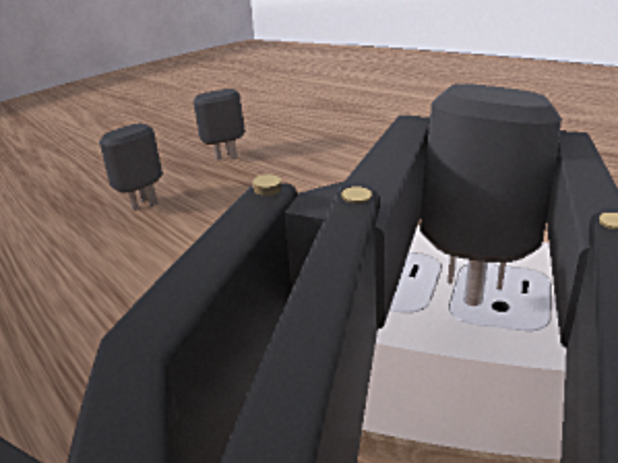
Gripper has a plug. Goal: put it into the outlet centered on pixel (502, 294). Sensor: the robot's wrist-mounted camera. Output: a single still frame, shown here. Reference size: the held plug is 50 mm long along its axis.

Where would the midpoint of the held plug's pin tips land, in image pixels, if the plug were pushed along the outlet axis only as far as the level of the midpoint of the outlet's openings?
(470, 324)
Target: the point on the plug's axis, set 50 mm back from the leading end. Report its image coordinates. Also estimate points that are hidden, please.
(498, 96)
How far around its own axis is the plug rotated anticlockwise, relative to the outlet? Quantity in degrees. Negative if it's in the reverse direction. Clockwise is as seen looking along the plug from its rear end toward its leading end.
4
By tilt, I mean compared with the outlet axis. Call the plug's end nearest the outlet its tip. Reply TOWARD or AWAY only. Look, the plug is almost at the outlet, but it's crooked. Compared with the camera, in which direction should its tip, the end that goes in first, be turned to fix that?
AWAY
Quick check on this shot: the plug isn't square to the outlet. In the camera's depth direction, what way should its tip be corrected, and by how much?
Away from the camera, 8°
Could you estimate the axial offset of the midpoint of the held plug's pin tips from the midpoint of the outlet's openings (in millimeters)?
11.1 mm
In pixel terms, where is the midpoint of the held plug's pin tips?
(474, 291)
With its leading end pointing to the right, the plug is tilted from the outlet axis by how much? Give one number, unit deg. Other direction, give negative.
-1
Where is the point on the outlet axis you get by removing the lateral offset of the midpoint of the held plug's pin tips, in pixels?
(506, 262)
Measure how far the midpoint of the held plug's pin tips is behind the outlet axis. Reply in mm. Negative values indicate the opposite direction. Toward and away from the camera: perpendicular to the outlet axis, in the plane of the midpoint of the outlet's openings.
-15.1
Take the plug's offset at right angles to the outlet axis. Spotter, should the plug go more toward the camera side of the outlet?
No
